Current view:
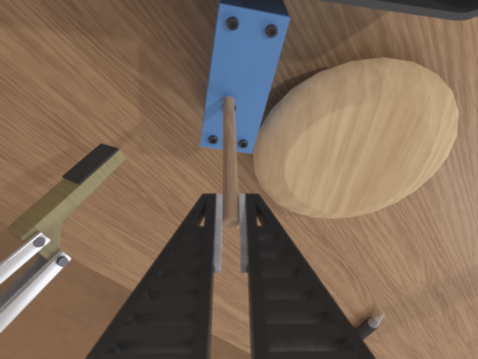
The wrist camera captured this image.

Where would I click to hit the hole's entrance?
(228, 108)
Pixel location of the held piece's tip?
(228, 100)
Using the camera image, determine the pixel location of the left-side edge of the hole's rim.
(220, 108)
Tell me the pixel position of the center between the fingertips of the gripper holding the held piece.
(230, 198)
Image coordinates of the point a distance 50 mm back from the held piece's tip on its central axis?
(230, 188)
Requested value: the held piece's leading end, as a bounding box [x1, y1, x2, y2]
[222, 95, 234, 105]
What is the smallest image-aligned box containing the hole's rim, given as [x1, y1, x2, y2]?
[220, 101, 236, 115]
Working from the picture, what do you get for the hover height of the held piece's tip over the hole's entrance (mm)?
1.1 mm
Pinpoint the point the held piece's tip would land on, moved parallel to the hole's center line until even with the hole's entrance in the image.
(228, 99)
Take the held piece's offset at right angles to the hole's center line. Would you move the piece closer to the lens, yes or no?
No
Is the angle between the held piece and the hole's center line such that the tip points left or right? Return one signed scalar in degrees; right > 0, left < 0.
-1
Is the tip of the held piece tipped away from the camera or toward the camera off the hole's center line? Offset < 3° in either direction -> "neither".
neither
